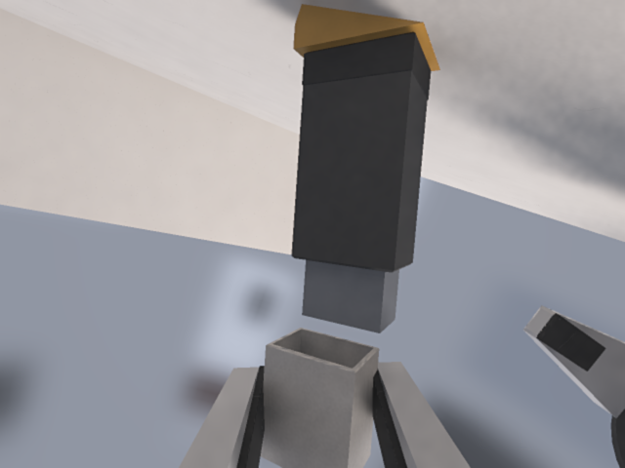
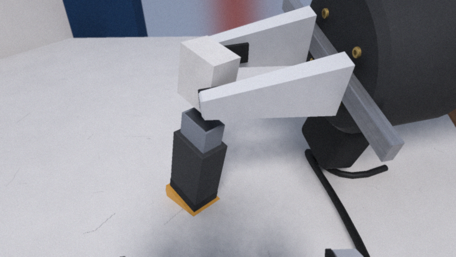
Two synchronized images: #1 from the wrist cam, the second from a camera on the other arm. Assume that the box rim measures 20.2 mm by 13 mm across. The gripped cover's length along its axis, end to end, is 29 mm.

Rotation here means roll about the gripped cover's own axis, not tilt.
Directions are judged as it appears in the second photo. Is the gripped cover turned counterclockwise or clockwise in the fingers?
counterclockwise
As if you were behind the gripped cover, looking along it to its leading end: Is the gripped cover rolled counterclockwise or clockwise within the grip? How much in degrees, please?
counterclockwise, 29°
